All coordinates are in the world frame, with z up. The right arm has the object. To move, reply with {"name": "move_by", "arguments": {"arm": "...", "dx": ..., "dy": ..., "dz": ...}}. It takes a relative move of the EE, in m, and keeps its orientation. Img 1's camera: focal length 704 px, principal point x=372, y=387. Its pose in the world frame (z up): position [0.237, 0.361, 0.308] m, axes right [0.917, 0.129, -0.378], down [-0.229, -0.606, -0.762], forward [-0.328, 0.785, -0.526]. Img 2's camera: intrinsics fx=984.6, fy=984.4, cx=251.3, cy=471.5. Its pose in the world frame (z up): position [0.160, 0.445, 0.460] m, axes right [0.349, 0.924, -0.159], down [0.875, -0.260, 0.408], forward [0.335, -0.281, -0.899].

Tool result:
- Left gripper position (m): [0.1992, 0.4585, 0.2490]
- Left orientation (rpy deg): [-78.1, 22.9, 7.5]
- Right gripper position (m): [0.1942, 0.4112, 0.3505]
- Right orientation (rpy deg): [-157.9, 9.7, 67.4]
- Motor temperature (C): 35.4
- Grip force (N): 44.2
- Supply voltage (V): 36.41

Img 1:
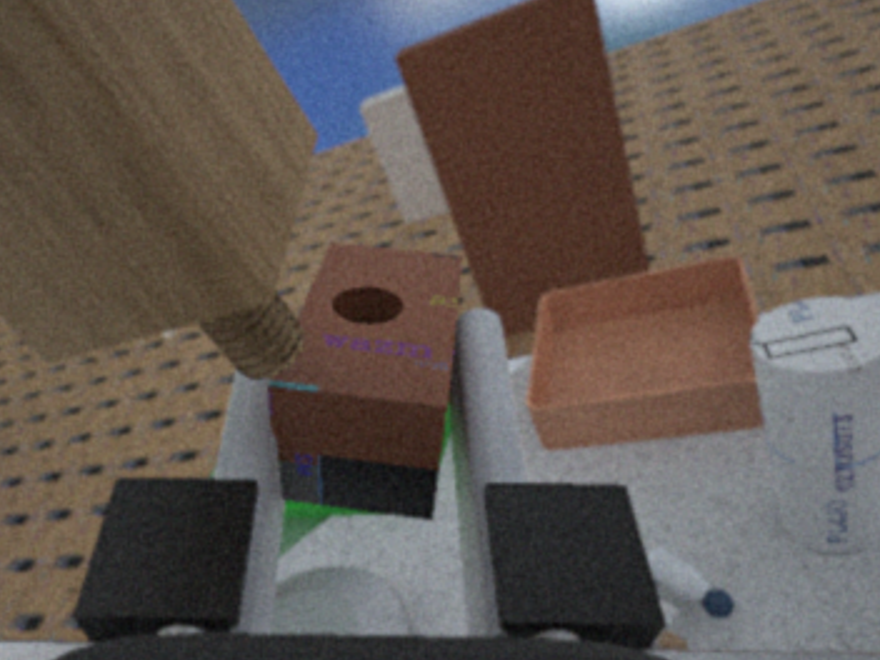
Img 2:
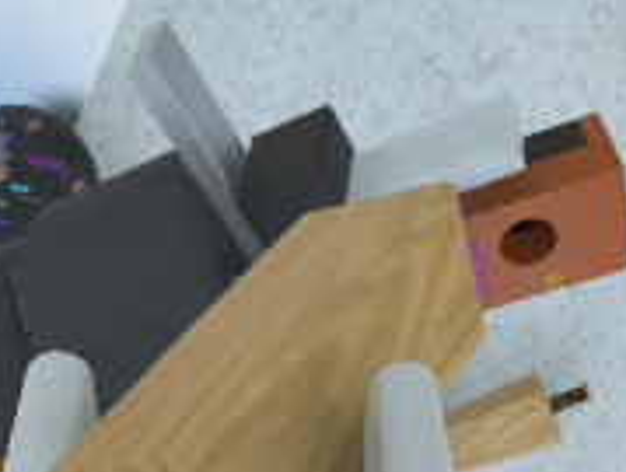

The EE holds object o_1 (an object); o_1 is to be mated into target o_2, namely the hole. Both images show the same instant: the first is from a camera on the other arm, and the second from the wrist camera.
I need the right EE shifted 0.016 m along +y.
{"name": "move_by", "arguments": {"arm": "right", "dx": 0.0000, "dy": 0.0160, "dz": 0.0000}}
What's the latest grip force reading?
44.2 N
